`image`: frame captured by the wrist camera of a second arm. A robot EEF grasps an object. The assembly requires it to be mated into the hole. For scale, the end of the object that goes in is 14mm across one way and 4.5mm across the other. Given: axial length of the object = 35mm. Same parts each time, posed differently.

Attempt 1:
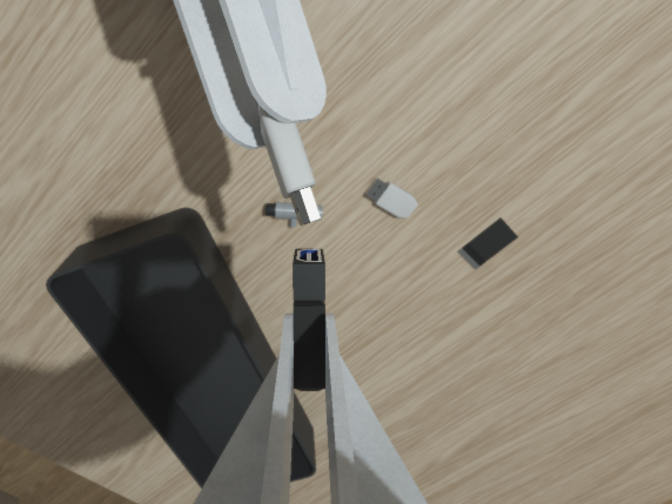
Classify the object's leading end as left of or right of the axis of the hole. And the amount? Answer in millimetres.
right, 0.1 mm
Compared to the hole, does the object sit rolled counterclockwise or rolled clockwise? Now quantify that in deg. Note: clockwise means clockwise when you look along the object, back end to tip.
counterclockwise, 9 deg
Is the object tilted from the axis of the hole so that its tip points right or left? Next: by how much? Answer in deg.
right, 18 deg
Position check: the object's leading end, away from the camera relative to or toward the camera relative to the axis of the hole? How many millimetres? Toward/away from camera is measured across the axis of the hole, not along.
0.0 mm
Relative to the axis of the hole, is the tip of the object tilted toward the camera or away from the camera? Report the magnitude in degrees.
toward, 9 deg
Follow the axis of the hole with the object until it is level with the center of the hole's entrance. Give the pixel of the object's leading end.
(309, 254)
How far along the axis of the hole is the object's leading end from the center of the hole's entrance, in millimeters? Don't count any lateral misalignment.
9.0 mm

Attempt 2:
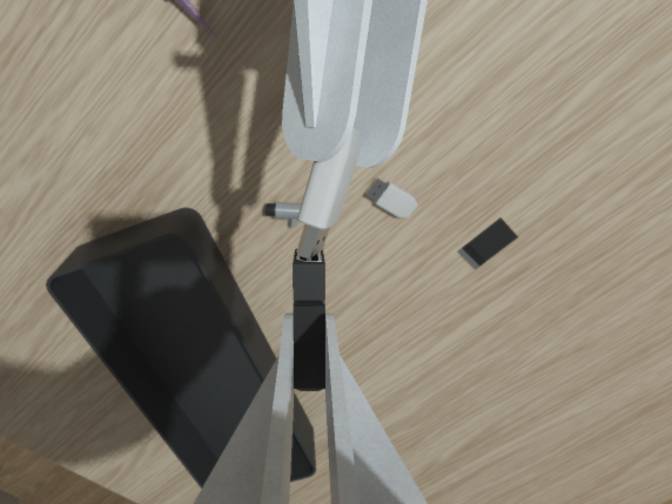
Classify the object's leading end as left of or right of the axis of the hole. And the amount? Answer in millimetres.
0.0 mm
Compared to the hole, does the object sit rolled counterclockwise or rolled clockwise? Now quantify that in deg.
clockwise, 17 deg
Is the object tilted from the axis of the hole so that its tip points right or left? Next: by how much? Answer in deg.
left, 17 deg
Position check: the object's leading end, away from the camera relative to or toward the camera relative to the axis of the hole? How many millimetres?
0.0 mm
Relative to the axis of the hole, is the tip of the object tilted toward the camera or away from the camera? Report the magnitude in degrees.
away, 4 deg
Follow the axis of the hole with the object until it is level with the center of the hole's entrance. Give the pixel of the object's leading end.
(309, 254)
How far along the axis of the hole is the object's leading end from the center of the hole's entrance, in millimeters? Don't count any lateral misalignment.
0.9 mm

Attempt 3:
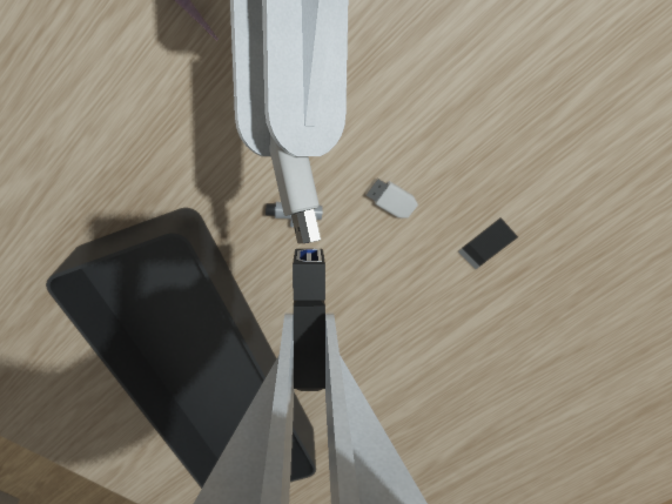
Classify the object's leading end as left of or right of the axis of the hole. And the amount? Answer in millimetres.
left, 0.3 mm
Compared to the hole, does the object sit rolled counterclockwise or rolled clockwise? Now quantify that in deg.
counterclockwise, 12 deg
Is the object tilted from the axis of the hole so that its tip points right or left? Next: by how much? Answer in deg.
right, 12 deg
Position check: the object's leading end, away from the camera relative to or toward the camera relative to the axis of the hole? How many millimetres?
away, 6.1 mm
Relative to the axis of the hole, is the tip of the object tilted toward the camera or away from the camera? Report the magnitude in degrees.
toward, 9 deg
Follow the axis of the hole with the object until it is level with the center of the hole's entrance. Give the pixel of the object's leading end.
(307, 250)
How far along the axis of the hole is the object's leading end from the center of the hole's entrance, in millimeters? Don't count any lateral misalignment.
2.4 mm

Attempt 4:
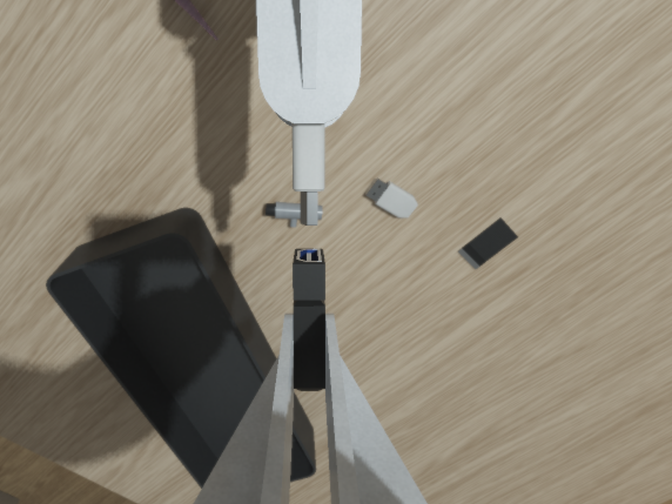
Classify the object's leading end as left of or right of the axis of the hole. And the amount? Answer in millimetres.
0.0 mm
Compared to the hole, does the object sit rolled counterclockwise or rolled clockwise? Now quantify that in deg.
0 deg
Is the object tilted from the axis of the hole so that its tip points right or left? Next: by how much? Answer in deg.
0 deg
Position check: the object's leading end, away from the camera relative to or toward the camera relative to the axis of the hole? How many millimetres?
0.0 mm
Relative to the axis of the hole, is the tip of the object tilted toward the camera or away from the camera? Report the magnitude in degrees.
0 deg
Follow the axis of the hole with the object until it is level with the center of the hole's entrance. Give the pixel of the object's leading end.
(308, 255)
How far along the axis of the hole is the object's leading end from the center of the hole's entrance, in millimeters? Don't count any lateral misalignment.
9.3 mm

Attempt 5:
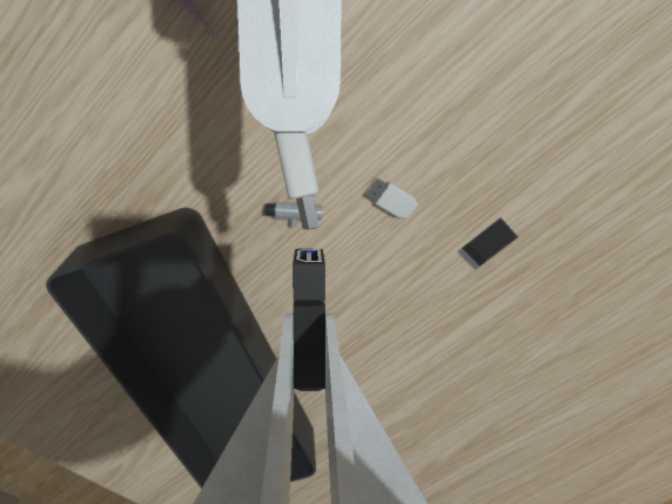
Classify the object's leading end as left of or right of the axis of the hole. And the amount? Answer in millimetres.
right, 0.5 mm
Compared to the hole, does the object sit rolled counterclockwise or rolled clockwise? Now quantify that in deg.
0 deg
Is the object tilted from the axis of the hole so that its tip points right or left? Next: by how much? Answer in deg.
right, 12 deg
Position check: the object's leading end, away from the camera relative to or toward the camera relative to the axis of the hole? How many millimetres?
away, 2.0 mm
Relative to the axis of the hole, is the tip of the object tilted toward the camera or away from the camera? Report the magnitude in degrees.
away, 1 deg
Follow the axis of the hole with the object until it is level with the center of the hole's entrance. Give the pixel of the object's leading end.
(310, 253)
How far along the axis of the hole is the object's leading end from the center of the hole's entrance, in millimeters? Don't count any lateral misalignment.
8.1 mm

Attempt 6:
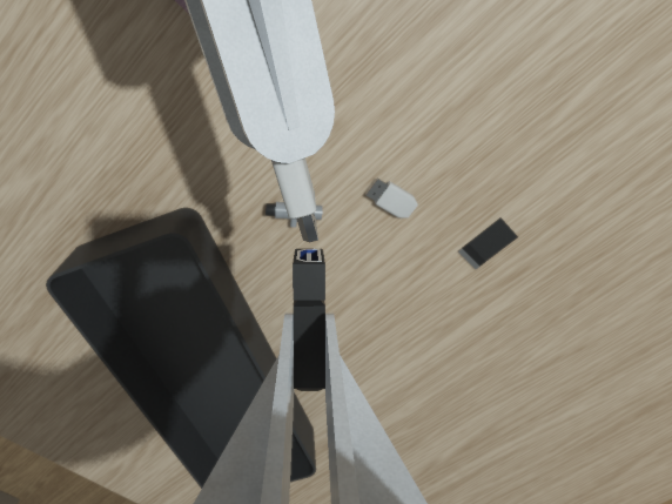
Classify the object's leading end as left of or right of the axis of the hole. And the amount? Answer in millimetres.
right, 0.4 mm
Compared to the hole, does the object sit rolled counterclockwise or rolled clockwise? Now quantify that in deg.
clockwise, 1 deg
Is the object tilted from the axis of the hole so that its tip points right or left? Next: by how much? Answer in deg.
right, 14 deg
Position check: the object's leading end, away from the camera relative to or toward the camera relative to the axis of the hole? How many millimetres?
away, 11.2 mm
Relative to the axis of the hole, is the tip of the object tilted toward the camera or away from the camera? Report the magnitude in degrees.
away, 16 deg
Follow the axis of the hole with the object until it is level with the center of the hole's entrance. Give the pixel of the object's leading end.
(310, 246)
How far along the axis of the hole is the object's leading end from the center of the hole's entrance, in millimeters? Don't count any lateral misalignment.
4.5 mm

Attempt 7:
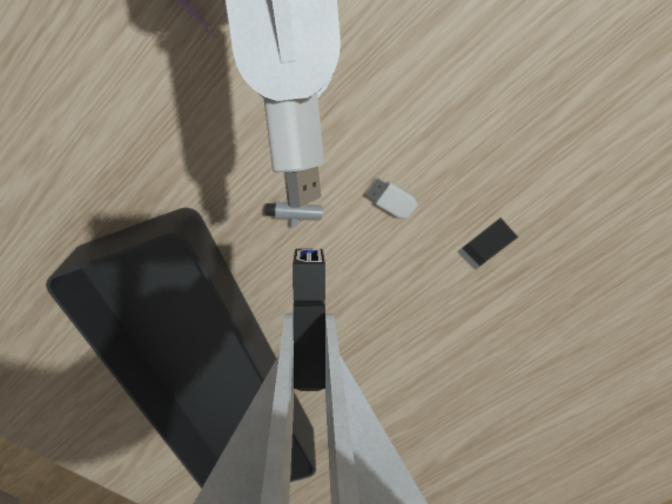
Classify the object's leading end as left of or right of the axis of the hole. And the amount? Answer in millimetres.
left, 1.4 mm
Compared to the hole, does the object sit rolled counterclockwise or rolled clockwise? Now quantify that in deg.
clockwise, 24 deg
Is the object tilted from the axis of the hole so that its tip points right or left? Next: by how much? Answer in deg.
right, 6 deg
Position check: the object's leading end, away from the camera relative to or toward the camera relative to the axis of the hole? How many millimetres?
toward, 3.8 mm
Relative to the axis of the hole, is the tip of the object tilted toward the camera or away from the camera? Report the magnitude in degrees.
away, 2 deg
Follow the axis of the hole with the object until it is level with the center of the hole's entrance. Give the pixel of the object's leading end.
(304, 258)
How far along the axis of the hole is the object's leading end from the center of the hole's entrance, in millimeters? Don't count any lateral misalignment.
15.0 mm

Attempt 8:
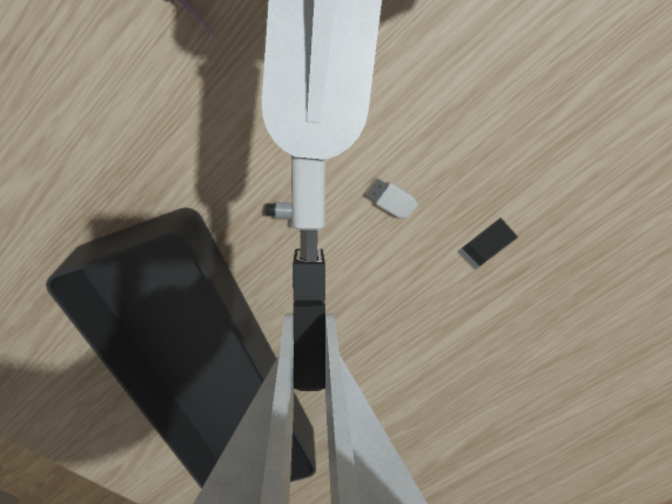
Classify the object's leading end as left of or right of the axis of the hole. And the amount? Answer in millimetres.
right, 0.1 mm
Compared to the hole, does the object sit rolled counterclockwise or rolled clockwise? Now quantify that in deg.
clockwise, 1 deg
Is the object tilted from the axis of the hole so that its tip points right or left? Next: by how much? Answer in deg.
0 deg
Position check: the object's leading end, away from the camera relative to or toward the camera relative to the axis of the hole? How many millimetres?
toward, 2.5 mm
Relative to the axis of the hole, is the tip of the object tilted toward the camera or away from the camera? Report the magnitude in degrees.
away, 8 deg
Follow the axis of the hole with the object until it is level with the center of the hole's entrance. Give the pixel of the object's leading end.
(309, 257)
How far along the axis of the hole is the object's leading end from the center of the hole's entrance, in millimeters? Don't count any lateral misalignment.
1.4 mm
